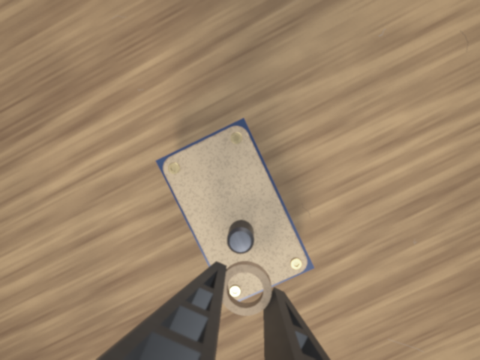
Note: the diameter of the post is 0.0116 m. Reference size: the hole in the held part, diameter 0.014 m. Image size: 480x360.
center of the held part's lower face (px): (245, 285)
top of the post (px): (240, 241)
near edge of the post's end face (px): (240, 231)
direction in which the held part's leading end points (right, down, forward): [0.09, -0.08, 0.99]
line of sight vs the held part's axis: 22.8°
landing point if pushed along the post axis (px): (246, 276)

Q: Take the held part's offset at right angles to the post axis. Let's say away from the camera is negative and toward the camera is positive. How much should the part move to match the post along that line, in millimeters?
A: +15 mm

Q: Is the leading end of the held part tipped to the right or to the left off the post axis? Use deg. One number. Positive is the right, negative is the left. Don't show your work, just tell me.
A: +3.5

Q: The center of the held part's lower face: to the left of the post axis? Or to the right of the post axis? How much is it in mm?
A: 3 mm right

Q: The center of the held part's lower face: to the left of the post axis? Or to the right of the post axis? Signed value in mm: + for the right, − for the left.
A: +3

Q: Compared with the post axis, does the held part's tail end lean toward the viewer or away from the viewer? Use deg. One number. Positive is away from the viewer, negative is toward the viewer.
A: -1.5
